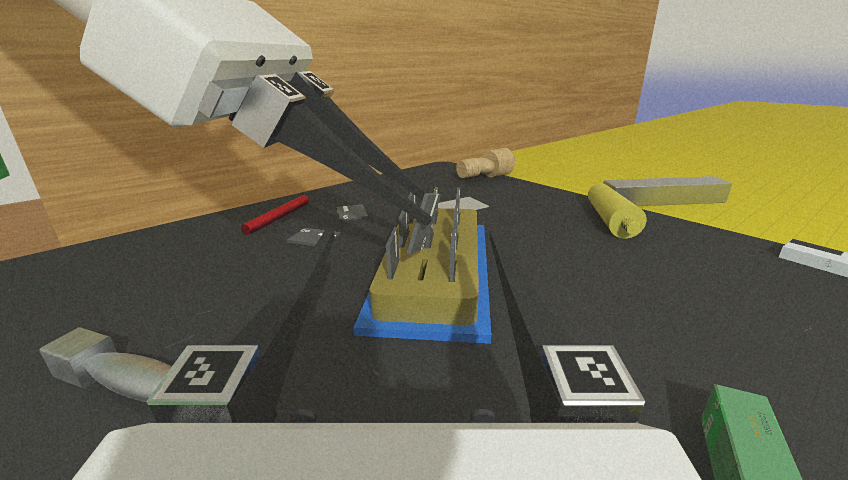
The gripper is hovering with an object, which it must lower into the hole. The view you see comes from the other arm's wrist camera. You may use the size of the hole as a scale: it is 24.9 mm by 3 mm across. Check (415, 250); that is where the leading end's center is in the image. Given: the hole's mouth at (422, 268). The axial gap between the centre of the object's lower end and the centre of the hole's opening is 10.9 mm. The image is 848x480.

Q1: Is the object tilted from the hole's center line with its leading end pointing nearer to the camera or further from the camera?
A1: nearer
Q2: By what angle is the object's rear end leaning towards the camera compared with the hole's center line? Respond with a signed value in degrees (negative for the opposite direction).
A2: -12
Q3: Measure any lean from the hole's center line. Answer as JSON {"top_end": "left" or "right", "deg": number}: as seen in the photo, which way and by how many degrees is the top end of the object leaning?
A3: {"top_end": "right", "deg": 18}
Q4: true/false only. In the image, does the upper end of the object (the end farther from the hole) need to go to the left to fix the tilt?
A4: true
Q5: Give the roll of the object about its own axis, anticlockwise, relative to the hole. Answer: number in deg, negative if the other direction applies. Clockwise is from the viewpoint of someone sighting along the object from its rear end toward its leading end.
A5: -14
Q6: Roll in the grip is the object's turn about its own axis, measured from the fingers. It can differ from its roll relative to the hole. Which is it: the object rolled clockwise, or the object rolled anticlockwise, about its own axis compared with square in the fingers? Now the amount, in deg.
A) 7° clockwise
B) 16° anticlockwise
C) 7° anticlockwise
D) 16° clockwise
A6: D
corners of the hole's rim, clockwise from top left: (422, 258), (427, 258), (423, 280), (417, 280)
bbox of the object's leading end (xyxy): [406, 247, 424, 254]
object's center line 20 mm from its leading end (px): (426, 215)
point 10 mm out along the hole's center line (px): (422, 252)
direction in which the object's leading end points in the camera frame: [-0.29, 0.94, 0.19]
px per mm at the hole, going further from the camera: 0.9
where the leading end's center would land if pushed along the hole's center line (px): (416, 268)
